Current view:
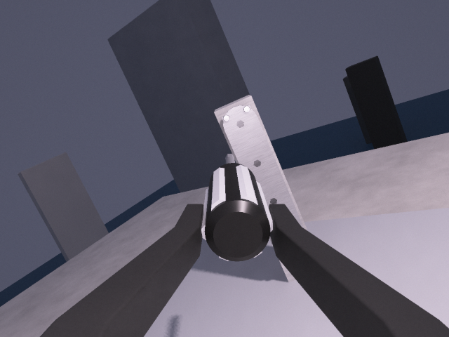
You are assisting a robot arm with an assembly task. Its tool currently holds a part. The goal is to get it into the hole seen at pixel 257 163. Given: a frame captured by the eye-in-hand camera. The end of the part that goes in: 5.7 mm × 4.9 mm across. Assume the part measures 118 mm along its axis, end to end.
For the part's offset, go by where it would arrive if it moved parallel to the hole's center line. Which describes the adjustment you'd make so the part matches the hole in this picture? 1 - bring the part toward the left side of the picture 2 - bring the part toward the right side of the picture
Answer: 2
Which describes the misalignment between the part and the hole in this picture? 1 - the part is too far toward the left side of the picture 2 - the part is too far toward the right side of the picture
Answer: 1
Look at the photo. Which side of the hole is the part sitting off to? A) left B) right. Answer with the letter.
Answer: A
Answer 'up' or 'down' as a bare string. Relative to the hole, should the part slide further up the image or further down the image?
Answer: down
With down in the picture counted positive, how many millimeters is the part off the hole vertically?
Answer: -19.5 mm
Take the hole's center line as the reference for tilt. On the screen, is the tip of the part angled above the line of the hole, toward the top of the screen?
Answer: Yes
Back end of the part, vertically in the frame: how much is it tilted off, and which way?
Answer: 2.5°, down
